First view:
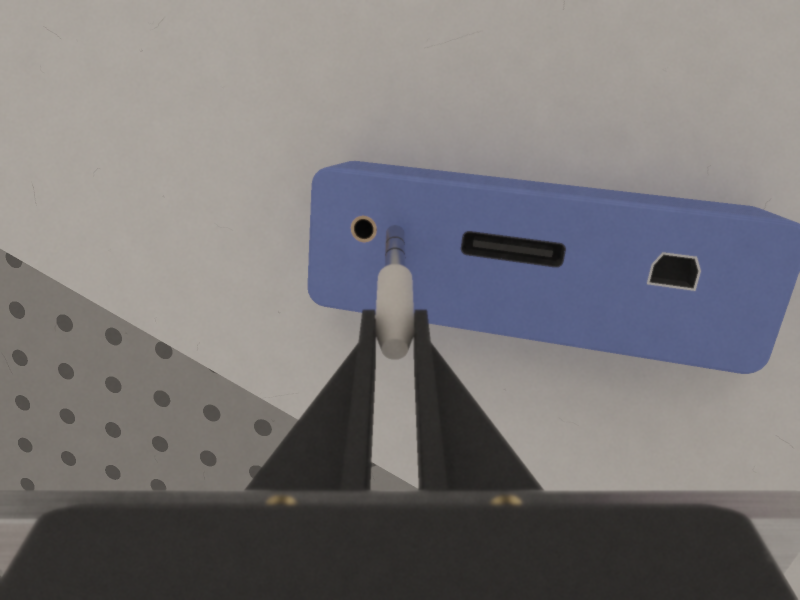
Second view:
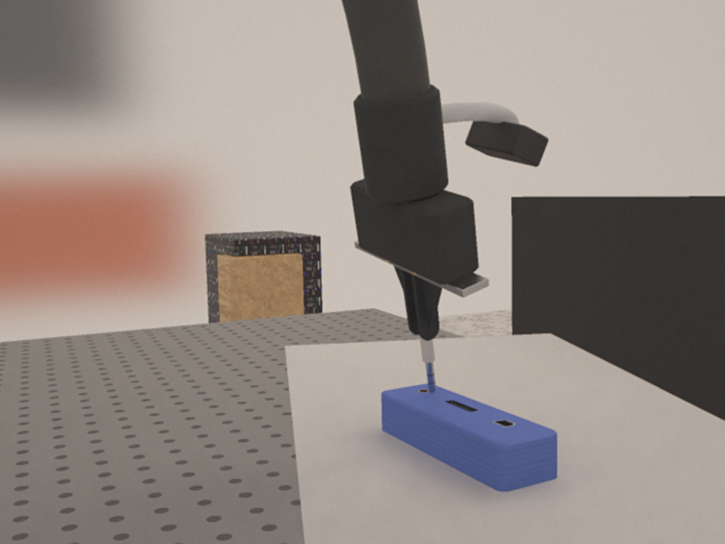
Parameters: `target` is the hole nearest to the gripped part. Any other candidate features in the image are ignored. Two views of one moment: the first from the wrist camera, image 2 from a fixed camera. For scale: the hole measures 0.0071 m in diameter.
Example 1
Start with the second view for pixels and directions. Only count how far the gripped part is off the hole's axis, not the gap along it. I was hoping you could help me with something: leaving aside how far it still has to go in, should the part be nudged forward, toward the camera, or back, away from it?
back
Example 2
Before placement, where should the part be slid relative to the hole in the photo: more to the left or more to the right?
It should be slid more to the left.
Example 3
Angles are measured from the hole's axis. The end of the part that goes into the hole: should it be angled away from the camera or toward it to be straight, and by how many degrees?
Toward the camera, 19°
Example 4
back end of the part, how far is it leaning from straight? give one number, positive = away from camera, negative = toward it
-19°
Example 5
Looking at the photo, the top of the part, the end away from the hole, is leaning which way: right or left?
left
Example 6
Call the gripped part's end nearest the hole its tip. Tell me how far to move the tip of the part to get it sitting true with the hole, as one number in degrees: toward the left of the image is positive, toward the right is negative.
5°
